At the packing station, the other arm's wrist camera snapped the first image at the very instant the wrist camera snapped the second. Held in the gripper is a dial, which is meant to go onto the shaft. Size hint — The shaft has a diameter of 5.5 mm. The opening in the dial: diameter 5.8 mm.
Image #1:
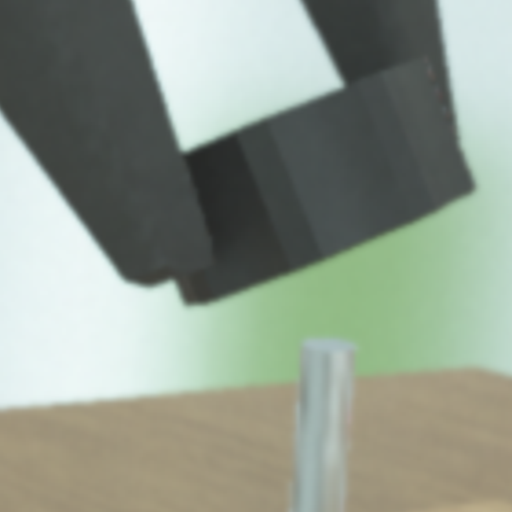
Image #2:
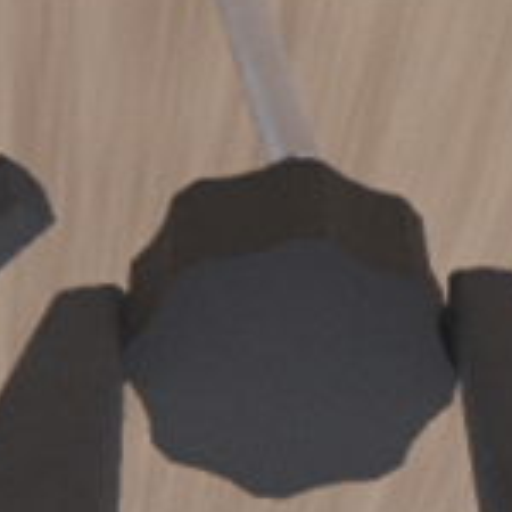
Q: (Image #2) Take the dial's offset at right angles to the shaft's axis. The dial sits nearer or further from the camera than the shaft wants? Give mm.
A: Further, 2 mm.
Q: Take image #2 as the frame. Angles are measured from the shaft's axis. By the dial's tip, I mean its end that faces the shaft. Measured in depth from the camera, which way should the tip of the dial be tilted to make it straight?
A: Toward the camera
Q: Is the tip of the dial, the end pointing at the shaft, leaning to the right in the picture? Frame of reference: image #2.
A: Yes
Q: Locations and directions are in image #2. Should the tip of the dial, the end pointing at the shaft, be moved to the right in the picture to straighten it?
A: No
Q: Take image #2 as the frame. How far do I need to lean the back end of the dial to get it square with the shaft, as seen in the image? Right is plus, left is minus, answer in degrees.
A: 8°
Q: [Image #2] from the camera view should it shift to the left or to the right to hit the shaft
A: to the right
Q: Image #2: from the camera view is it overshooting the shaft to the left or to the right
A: to the left
